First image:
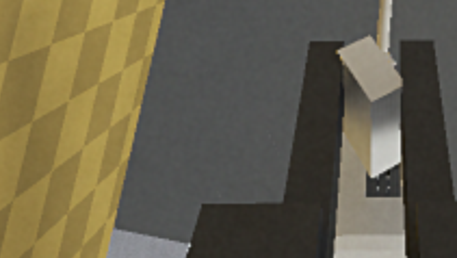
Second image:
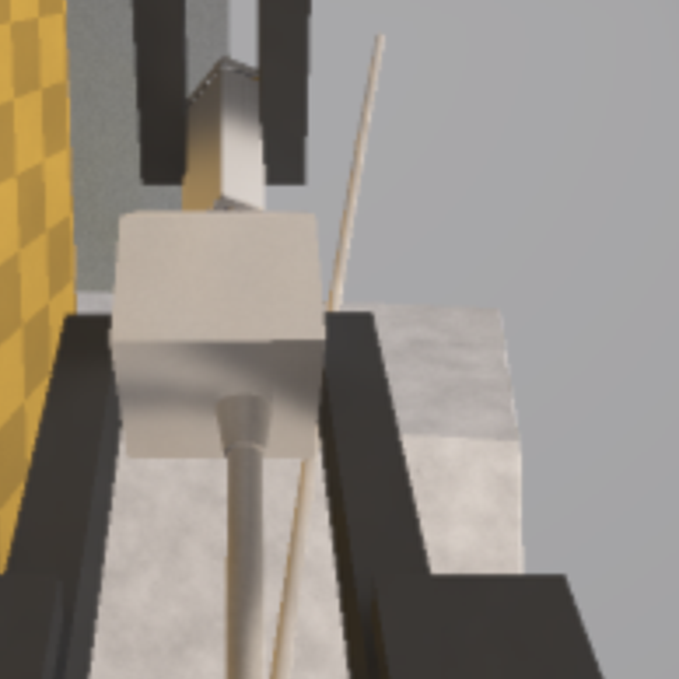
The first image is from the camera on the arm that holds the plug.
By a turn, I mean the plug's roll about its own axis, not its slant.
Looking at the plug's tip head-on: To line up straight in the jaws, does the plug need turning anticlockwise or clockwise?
Anticlockwise
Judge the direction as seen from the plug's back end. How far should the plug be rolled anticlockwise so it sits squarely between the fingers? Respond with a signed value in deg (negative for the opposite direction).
-30
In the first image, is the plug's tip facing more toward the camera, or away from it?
Away
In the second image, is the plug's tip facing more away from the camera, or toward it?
Toward
